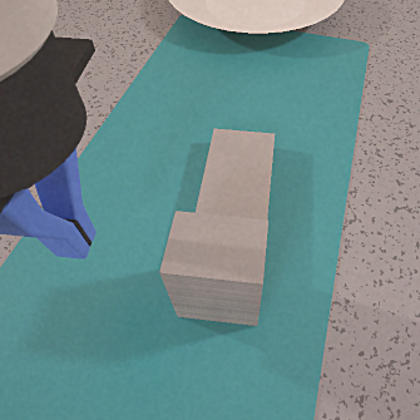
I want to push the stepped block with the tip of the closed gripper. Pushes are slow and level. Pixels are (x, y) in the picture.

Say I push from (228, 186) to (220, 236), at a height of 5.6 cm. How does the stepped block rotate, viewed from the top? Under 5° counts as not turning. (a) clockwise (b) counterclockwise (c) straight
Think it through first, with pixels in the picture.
In the picture, it goes mostly down.
The center of mass is at (227, 232). Projected to the push's height, it's at (225, 198).
The push's line passes through the center of mass.
Pushing down, through the center of mass, slides it with almost no turn.
Answer: c
